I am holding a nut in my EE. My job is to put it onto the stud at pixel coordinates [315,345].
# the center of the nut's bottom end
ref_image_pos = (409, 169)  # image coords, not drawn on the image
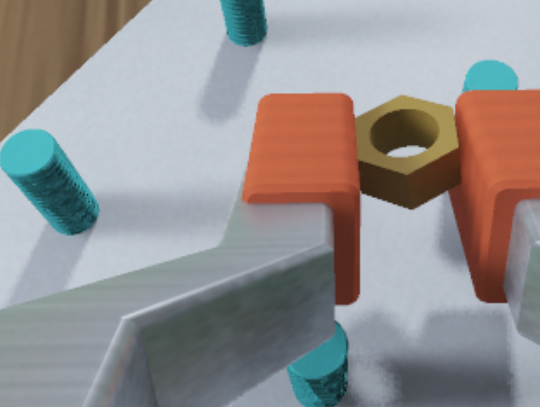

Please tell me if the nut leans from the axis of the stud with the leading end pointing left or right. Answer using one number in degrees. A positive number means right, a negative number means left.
+11
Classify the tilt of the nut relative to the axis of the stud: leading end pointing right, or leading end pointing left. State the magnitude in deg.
Right, 11°
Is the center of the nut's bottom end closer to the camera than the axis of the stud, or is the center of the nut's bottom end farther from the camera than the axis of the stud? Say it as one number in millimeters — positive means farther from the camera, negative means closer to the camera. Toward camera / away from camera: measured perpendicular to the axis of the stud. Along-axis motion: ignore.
+18
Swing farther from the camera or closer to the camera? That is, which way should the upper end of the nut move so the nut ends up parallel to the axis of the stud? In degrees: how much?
Closer, 15°
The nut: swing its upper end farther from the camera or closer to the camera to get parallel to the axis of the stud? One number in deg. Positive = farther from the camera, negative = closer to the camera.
-15
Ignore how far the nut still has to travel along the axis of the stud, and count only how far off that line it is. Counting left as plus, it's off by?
-7 mm
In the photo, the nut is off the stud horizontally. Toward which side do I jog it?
The left side
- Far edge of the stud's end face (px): (319, 312)
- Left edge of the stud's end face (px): (282, 342)
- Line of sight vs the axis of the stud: 15°
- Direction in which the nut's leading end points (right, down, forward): [0.17, 0.72, 0.67]
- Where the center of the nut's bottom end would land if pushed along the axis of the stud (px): (408, 177)
